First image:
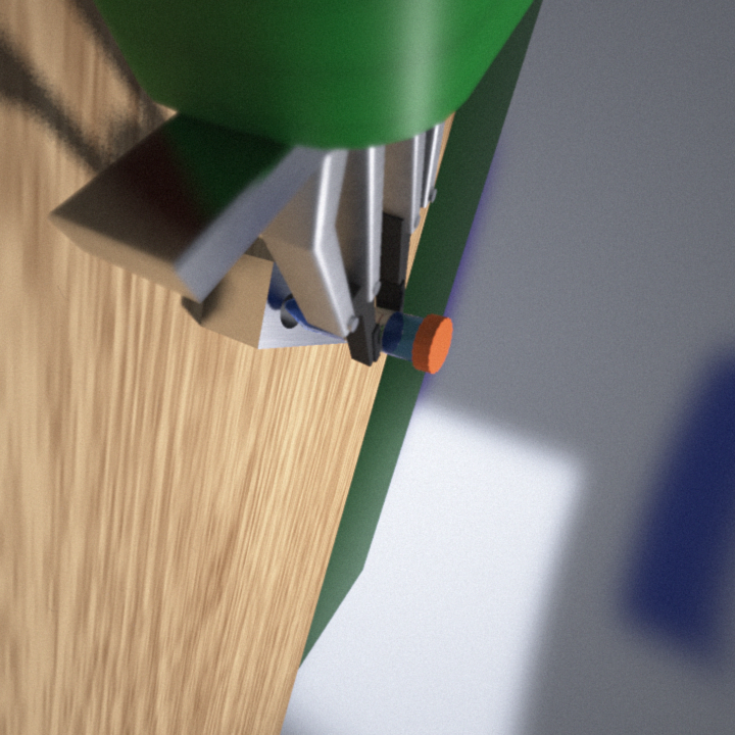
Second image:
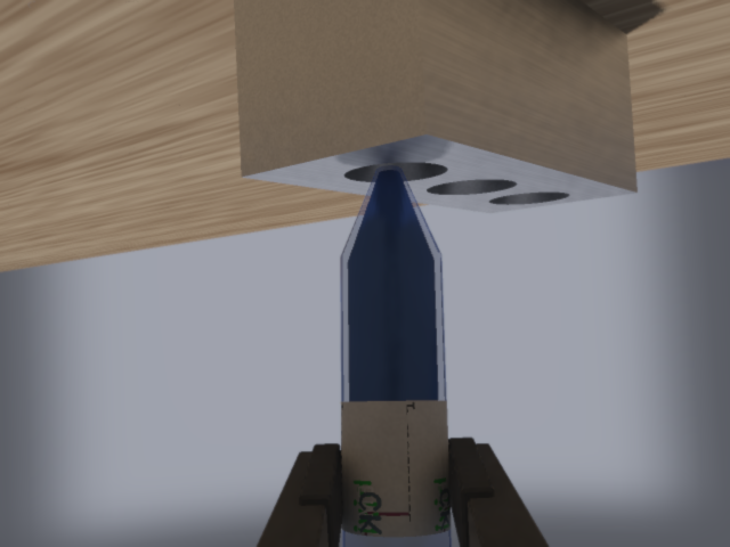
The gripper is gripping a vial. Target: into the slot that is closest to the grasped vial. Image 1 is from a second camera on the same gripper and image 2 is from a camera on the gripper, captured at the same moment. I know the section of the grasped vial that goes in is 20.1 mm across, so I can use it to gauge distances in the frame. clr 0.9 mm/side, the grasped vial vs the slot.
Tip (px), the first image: (287, 305)
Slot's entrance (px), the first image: (292, 310)
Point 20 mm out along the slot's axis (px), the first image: (320, 319)
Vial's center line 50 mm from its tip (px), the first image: (359, 324)
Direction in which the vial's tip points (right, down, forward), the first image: [-0.84, -0.29, 0.46]
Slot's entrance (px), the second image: (395, 173)
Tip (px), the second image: (389, 169)
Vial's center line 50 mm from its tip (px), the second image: (394, 422)
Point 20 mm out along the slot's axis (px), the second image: (400, 267)
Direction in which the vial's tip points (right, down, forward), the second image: [-0.01, -0.98, 0.17]
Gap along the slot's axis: 0.5 mm
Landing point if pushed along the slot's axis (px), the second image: (388, 167)
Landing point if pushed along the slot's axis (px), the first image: (286, 304)
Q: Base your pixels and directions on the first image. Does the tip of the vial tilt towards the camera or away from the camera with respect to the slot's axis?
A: Away
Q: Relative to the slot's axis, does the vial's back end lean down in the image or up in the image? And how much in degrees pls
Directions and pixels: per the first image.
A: Up, 2°
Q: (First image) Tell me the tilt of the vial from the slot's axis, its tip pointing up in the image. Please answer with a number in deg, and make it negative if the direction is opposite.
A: -2
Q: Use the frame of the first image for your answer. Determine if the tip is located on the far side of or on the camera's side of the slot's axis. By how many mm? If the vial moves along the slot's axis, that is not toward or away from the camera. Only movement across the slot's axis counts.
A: Camera's side, 6.7 mm
